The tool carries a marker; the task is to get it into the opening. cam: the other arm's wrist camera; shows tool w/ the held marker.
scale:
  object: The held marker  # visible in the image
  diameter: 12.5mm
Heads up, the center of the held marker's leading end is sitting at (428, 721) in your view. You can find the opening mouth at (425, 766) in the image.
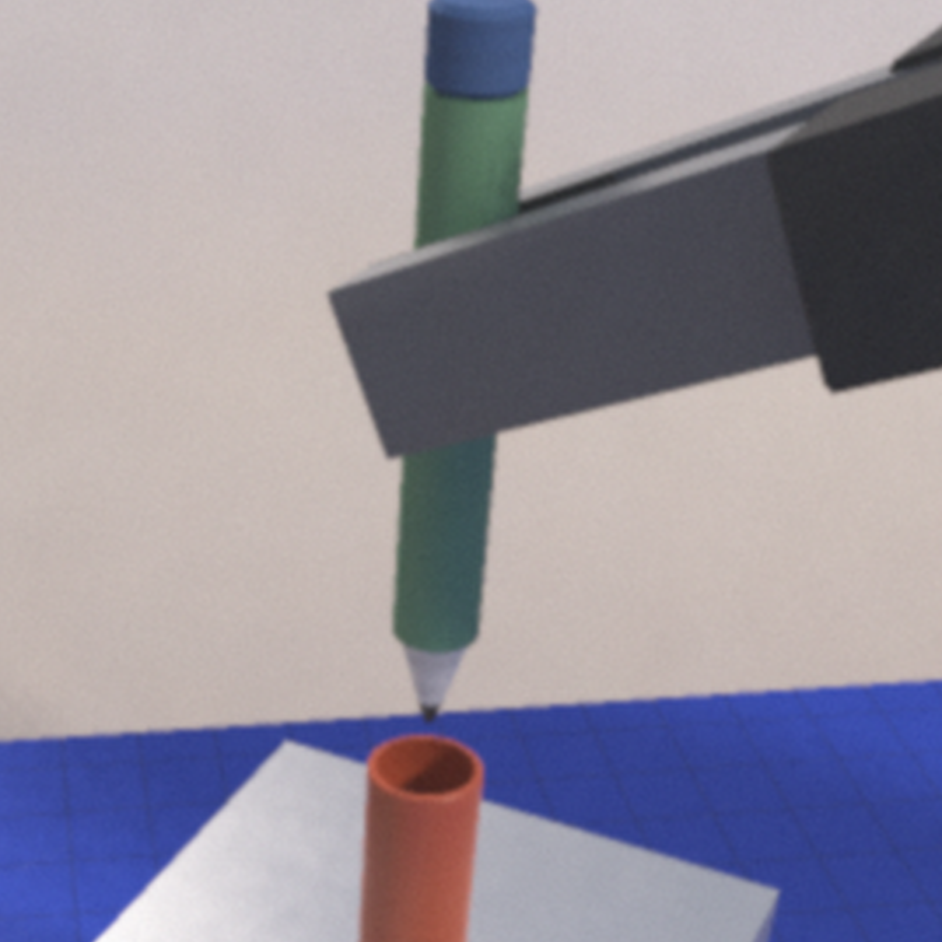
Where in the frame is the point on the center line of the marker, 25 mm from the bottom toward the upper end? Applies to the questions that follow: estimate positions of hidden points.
(440, 569)

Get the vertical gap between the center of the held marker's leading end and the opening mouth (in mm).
8.0

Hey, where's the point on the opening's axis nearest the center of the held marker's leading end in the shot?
(428, 721)

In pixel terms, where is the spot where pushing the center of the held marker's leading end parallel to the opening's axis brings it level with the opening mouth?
(425, 766)

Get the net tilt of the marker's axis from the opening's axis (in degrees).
0

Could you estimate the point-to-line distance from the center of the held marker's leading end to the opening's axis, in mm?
0.0
